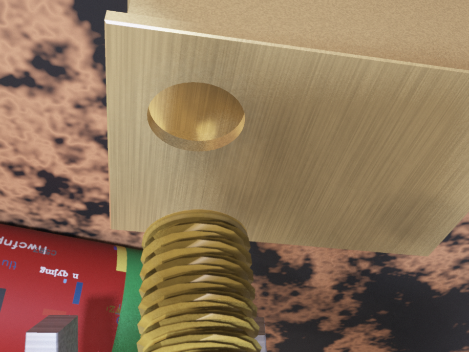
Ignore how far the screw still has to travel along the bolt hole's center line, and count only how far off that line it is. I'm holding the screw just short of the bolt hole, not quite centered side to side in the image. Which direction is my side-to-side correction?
Leftward.
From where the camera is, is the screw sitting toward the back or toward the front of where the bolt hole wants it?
back
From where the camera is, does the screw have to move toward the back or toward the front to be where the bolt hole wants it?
front
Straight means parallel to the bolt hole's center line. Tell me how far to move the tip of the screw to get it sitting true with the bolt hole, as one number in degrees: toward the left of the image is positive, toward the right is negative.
-4°
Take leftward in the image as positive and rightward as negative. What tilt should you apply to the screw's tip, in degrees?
-4°
